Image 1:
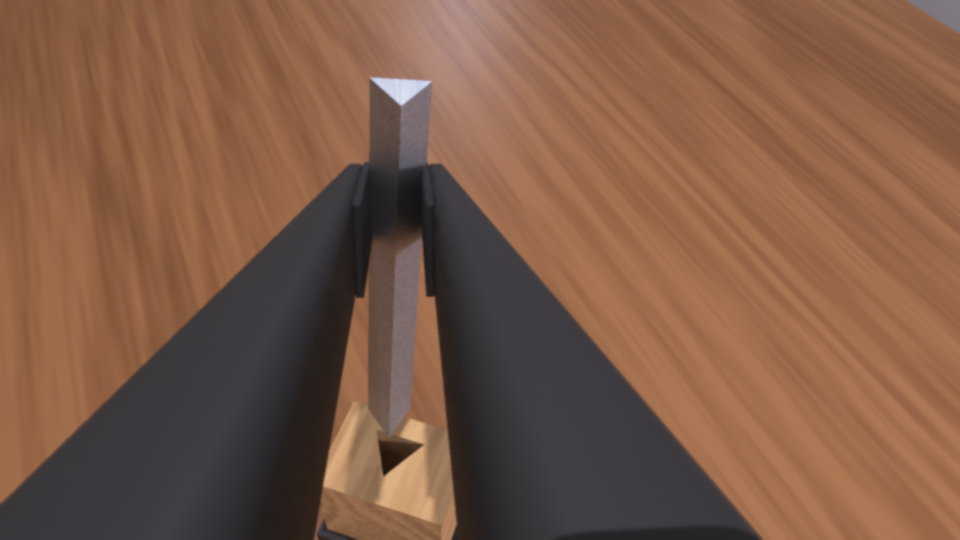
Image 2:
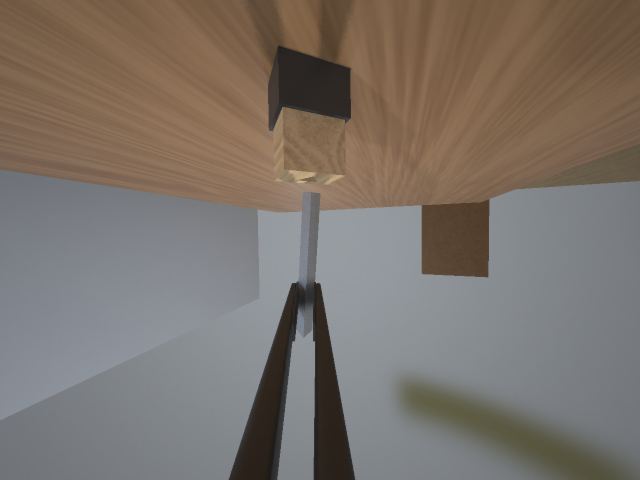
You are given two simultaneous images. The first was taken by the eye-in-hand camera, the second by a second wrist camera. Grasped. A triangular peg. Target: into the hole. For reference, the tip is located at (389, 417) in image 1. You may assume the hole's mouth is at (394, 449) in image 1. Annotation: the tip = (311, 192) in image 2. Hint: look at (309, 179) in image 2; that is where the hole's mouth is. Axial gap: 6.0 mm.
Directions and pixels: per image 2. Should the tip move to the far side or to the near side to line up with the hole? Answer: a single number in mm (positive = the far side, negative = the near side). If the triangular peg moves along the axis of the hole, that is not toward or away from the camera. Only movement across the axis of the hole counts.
-5.4
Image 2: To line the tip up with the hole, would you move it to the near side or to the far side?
near side
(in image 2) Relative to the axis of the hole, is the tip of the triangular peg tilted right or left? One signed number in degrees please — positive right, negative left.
4
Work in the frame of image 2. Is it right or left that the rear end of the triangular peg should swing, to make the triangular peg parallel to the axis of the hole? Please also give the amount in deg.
right, 4°
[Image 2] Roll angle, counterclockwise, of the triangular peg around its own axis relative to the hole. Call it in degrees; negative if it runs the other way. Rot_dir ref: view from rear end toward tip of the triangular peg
22
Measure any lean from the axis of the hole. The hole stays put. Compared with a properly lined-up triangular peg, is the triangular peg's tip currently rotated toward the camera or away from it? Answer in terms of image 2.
The tip is rotated 8° toward the camera.
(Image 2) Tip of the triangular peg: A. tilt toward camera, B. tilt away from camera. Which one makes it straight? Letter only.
B
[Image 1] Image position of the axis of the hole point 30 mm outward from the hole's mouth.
(388, 384)
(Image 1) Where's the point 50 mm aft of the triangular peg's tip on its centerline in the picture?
(394, 261)
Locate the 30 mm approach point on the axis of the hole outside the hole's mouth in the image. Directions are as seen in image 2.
(309, 234)
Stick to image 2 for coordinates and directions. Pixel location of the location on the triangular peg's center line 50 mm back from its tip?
(307, 276)
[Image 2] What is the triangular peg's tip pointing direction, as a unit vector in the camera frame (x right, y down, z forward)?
[0.06, -0.98, -0.17]
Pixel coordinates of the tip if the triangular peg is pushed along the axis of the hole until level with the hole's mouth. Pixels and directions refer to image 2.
(311, 181)
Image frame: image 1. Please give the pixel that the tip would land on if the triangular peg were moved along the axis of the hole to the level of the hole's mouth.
(390, 430)
